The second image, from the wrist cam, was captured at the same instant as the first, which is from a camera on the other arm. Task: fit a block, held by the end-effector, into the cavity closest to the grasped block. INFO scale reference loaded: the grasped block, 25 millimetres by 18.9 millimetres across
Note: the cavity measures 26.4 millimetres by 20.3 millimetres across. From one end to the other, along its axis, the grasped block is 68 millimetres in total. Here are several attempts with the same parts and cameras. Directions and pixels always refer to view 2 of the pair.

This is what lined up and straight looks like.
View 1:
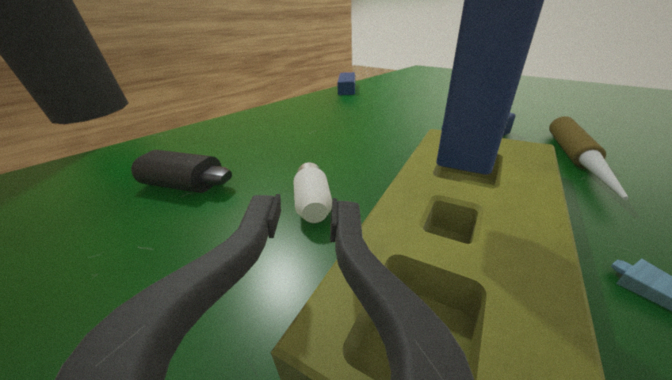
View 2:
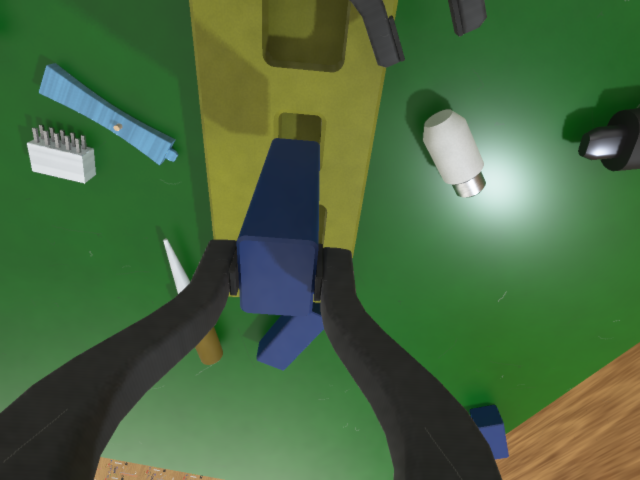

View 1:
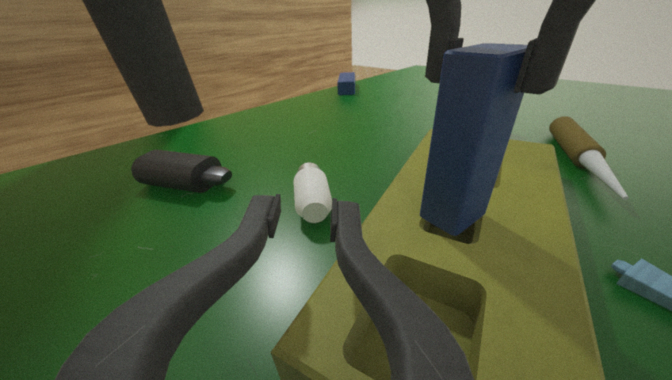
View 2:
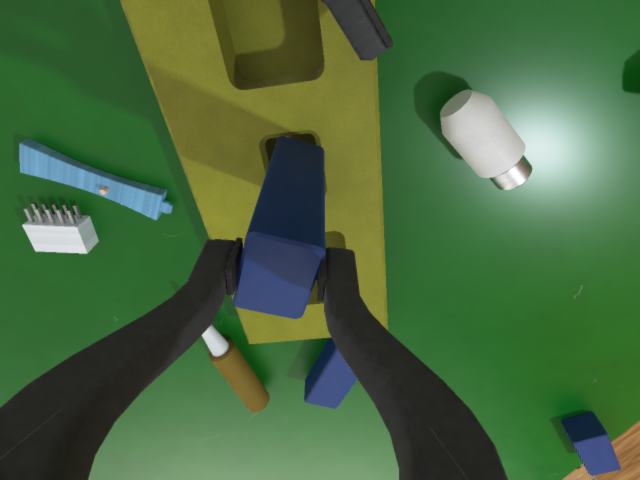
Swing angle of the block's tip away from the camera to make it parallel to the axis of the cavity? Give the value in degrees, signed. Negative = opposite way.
0

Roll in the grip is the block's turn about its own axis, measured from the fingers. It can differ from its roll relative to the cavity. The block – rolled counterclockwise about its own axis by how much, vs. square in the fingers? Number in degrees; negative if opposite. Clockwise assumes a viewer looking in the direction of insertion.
-11
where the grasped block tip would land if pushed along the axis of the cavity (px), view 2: (294, 168)
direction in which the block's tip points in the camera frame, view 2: [0.01, -0.56, 0.83]
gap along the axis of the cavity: 1.0 mm
